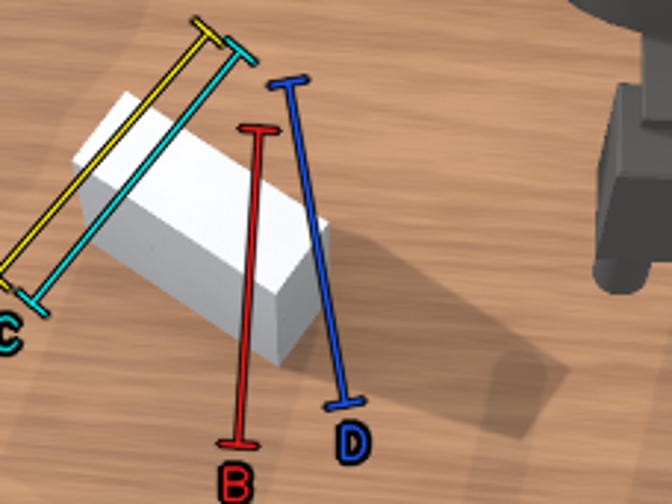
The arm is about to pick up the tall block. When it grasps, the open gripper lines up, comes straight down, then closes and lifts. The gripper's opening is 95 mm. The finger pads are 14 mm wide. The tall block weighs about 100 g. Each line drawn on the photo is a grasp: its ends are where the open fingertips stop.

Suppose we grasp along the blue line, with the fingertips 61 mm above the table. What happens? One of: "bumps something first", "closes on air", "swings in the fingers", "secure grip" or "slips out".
slips out
